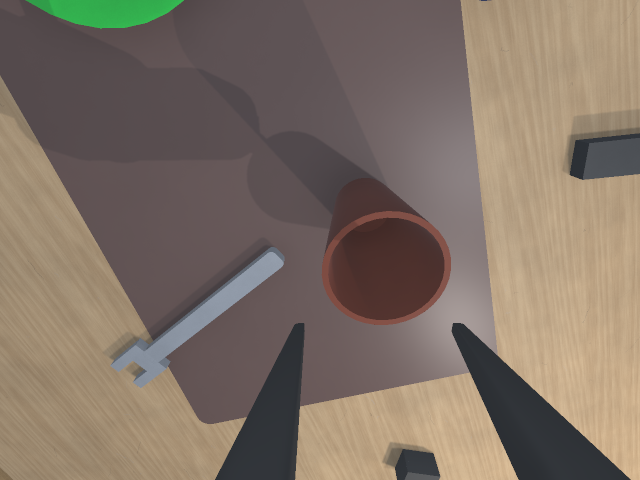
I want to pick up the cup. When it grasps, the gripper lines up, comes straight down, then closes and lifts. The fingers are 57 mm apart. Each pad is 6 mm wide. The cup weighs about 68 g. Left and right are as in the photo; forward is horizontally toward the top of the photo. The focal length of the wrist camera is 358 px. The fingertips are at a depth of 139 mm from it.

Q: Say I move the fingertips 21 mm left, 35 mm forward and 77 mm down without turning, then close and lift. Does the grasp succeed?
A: No

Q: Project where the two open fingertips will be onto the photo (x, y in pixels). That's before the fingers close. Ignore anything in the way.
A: [271, 187] and [375, 186]

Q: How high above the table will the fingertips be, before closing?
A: 91 mm

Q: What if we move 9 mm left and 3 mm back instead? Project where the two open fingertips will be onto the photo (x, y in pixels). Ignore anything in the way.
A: [281, 334] and [427, 334]

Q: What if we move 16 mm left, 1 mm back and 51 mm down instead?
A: [279, 268] and [389, 268]
